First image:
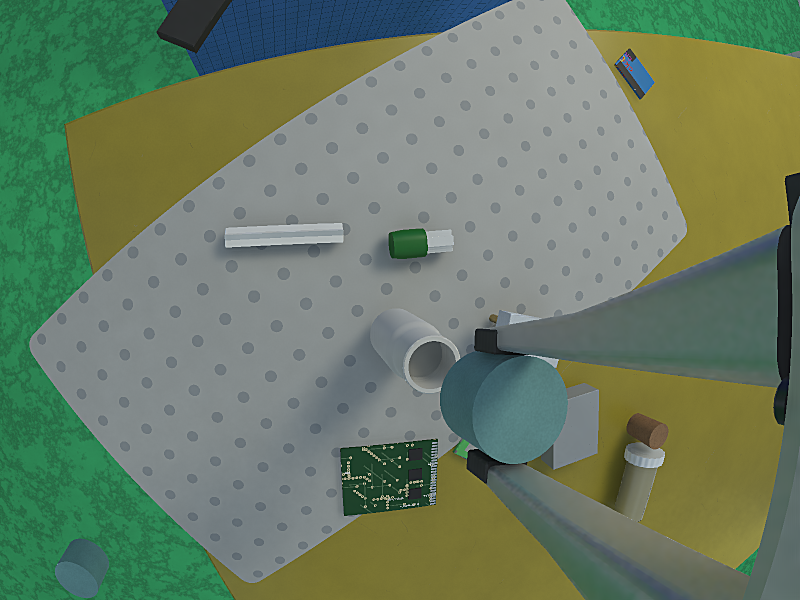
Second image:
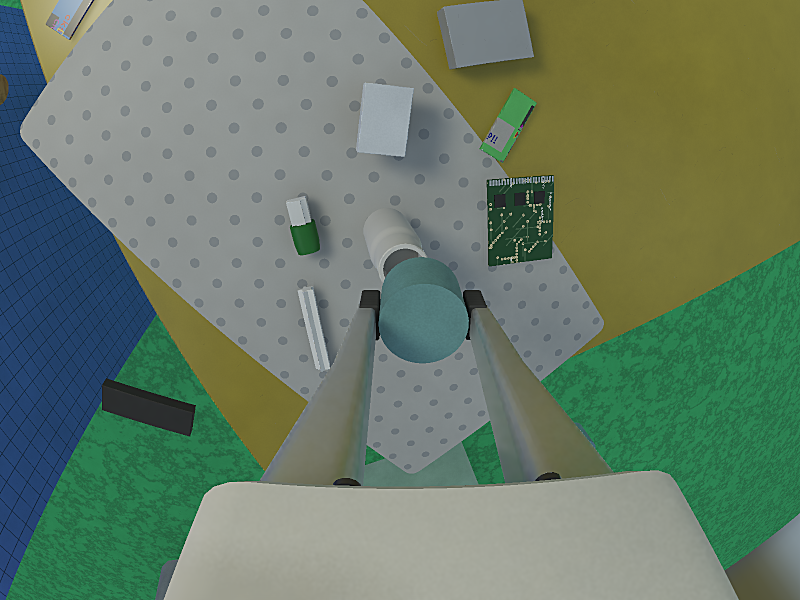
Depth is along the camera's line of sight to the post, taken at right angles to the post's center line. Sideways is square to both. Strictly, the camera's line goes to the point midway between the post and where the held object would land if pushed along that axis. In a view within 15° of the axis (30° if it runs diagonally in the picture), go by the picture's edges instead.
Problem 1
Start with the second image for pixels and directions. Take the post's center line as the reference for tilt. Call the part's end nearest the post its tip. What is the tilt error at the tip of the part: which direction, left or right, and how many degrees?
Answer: Right, 8°
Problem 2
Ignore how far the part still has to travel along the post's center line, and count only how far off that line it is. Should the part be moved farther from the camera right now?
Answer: Yes
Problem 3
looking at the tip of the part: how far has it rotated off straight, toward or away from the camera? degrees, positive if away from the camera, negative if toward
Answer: +4°
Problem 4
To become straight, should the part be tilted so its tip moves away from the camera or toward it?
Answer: It should be tilted so its tip moves toward the camera.
